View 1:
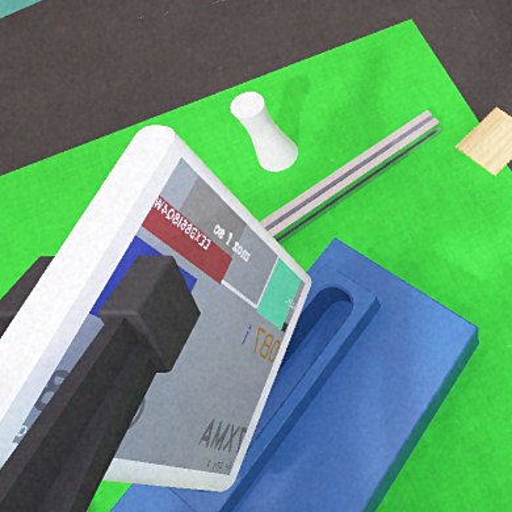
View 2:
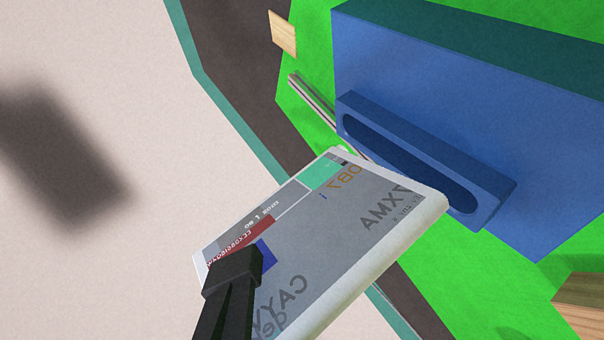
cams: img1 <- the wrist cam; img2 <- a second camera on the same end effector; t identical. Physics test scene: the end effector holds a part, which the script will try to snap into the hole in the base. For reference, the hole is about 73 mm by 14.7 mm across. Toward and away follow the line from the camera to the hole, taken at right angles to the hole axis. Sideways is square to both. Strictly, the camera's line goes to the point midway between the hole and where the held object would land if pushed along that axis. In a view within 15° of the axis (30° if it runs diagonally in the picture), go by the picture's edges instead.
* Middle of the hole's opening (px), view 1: [273, 378]
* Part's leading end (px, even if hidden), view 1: [264, 371]
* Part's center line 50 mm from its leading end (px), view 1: [176, 324]
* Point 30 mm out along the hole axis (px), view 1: [238, 360]
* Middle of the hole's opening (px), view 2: [396, 158]
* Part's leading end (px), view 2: [378, 170]
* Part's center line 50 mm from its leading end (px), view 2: [289, 246]
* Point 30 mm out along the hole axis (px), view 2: [347, 196]
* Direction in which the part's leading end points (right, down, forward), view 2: [0.77, -0.60, 0.23]
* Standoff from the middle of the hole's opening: 11 mm
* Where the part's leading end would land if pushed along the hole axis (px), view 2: [395, 157]
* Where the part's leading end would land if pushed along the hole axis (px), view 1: [275, 377]

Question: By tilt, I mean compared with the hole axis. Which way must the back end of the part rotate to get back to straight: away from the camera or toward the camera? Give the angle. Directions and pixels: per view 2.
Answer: Toward the camera, 4.6°

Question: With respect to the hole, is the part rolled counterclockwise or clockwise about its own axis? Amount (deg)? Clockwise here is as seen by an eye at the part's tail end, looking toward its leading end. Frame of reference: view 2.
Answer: Counterclockwise, 20.3°

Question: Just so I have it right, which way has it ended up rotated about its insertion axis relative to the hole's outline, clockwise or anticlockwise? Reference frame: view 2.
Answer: Anticlockwise

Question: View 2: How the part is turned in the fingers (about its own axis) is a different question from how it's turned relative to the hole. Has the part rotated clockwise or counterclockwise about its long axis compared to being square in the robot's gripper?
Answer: Clockwise

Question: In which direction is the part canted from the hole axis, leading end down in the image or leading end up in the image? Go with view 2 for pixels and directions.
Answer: Up

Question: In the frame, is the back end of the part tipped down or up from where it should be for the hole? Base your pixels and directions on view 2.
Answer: down
